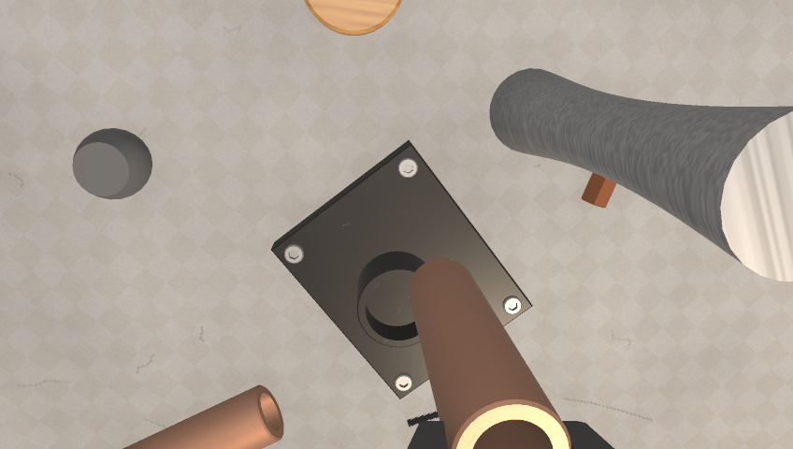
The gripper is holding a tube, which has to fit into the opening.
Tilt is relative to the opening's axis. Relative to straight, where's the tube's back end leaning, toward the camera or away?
It's leaning toward the camera.
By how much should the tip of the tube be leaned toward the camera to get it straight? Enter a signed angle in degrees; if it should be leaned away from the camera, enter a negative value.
3°
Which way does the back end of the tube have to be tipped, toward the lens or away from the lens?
Away from the lens
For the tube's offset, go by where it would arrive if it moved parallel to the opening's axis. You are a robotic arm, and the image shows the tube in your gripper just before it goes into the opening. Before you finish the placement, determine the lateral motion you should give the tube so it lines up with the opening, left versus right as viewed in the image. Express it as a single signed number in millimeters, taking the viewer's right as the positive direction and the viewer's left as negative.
-14.0 mm
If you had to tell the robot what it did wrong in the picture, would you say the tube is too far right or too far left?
I'd say it's too far right.
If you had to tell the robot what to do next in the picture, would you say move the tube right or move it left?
I'd say move it left.
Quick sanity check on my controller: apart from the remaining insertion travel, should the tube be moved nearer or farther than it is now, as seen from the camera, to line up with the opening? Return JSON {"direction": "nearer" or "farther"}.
{"direction": "farther"}
